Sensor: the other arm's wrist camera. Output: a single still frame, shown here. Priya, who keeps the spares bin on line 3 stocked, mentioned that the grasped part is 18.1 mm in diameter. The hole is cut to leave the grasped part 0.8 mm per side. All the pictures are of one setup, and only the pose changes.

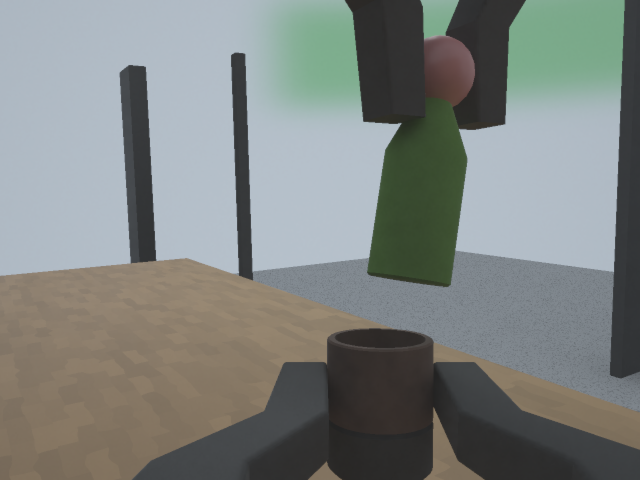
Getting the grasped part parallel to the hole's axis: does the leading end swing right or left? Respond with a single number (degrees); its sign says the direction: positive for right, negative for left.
8

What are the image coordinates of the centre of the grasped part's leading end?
(407, 280)

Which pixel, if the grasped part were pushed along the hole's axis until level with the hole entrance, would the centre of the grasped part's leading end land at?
(407, 338)

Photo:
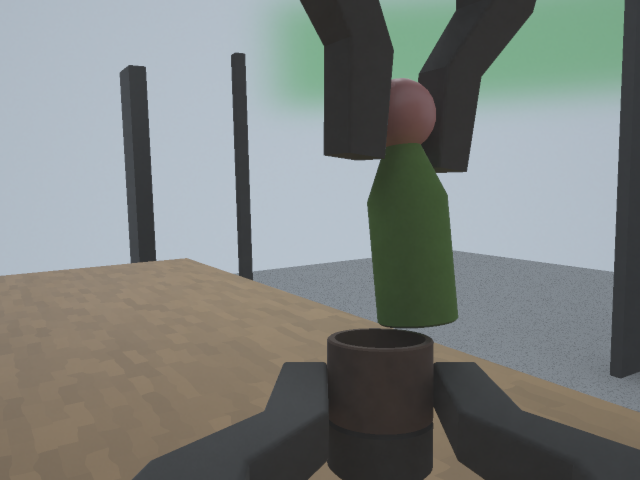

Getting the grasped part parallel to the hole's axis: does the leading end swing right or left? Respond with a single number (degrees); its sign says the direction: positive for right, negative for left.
-5

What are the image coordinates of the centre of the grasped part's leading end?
(417, 321)

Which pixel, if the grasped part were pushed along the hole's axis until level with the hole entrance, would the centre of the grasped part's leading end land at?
(417, 333)

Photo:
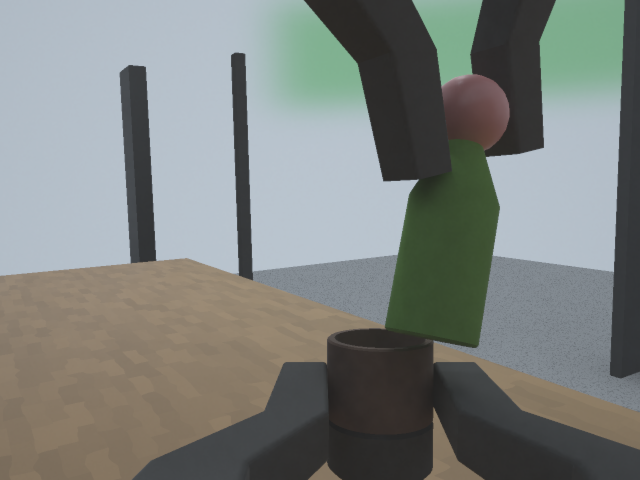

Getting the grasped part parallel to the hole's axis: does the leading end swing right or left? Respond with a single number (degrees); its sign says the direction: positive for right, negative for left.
10

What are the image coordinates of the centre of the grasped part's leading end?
(430, 339)

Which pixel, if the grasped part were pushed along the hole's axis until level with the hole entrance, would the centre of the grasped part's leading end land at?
(430, 351)
